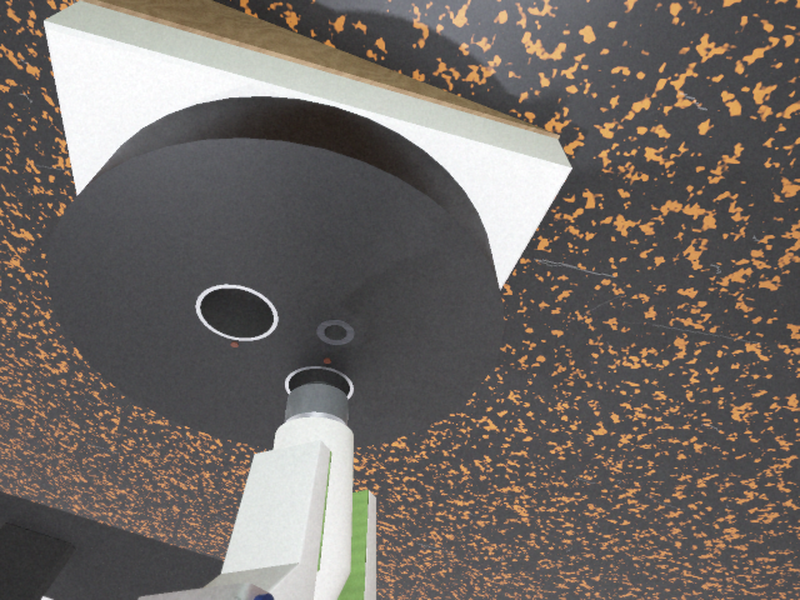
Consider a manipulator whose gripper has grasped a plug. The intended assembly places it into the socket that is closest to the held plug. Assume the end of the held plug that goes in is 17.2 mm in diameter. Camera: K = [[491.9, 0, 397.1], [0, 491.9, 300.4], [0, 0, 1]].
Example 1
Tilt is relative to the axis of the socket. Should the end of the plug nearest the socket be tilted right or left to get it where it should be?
right
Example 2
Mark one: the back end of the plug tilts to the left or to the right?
right
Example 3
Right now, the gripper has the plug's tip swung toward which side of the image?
Left
